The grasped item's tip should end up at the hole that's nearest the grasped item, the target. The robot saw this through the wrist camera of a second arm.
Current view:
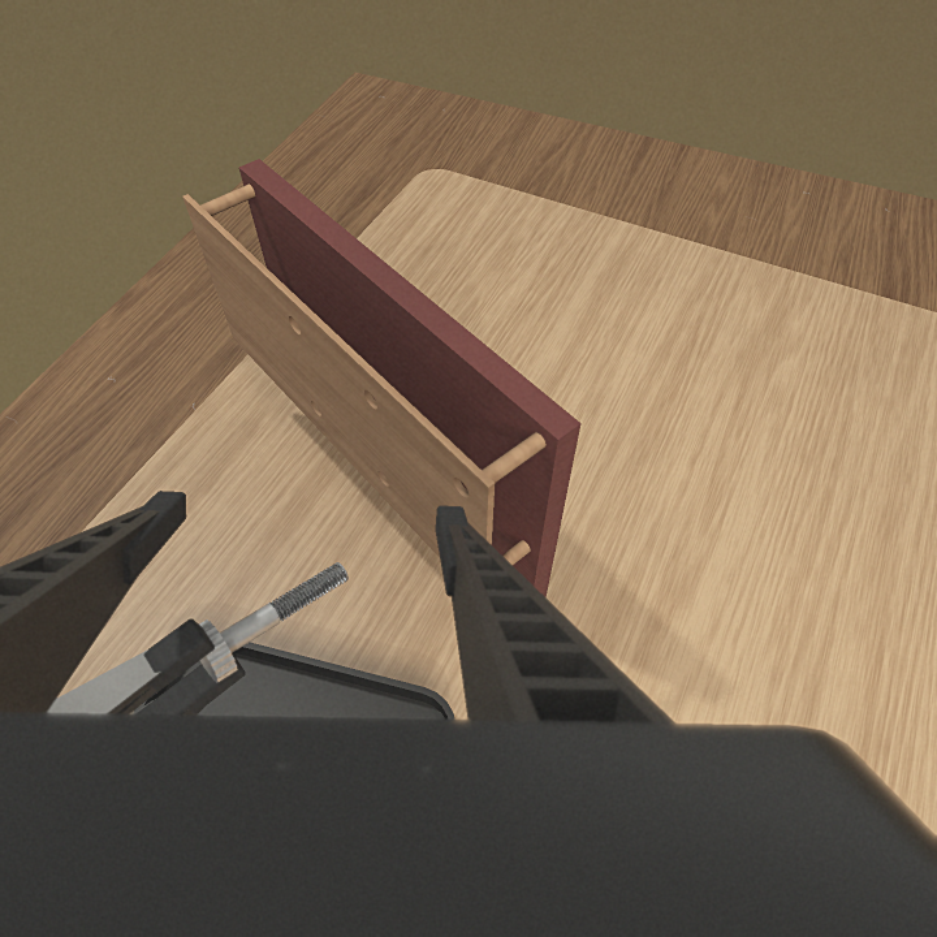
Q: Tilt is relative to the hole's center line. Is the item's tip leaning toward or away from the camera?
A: It's leaning away from the camera.

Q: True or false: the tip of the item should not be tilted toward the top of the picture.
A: False
